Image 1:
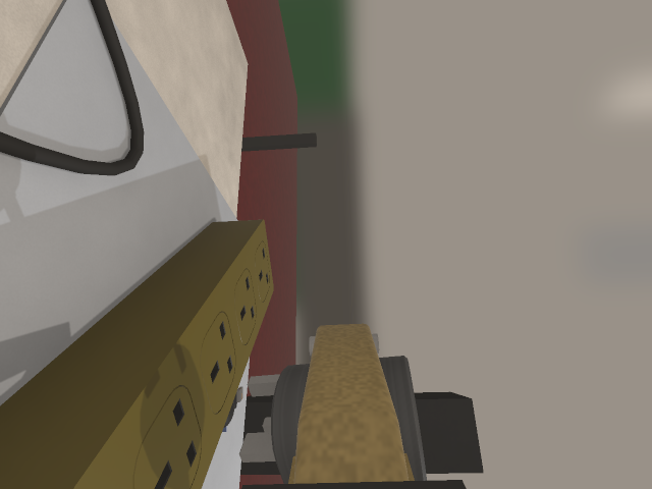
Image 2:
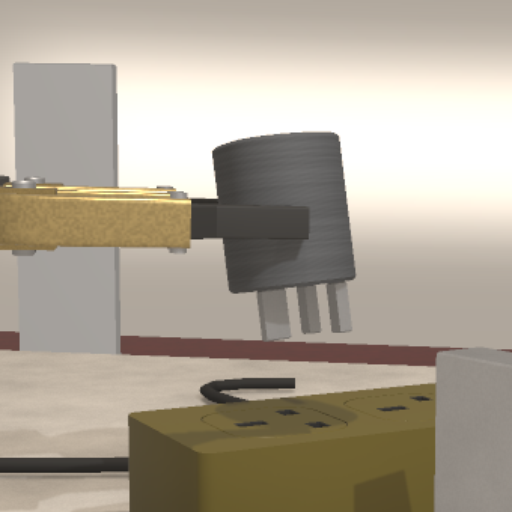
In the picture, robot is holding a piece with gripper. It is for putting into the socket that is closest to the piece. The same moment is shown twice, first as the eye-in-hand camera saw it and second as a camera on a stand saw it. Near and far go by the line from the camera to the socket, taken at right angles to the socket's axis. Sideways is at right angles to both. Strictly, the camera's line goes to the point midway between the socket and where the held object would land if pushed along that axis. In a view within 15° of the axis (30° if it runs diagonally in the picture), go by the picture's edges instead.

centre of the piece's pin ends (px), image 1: (250, 428)
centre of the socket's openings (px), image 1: (173, 457)
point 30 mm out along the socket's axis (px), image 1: (257, 457)
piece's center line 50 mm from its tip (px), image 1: (384, 421)
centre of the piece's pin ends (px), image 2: (299, 336)
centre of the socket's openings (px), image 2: (274, 421)
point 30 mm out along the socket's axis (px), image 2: (274, 325)
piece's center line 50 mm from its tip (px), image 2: (279, 177)
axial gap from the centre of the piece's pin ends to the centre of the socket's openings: 25.6 mm
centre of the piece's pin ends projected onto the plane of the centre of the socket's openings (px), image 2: (299, 417)
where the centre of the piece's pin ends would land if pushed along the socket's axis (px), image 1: (184, 429)
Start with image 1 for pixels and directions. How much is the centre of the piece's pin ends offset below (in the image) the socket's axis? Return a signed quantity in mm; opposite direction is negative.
-8.9
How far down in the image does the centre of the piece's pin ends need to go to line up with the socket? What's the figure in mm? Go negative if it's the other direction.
8.9
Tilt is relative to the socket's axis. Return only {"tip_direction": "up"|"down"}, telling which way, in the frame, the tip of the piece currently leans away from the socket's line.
{"tip_direction": "down"}
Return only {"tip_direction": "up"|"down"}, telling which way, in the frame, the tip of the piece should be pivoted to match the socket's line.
{"tip_direction": "up"}
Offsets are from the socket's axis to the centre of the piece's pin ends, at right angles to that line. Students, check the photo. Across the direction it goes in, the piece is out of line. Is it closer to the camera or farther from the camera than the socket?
Farther
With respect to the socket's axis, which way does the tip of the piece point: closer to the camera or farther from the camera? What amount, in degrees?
farther, 9°
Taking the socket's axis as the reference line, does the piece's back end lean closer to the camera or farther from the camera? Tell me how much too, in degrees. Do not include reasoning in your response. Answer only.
closer, 9°
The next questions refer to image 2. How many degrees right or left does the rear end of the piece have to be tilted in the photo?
7° right.
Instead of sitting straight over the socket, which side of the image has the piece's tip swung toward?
Right
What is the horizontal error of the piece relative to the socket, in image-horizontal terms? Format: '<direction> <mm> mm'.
right 7.7 mm
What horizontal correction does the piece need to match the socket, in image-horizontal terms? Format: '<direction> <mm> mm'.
left 7.7 mm
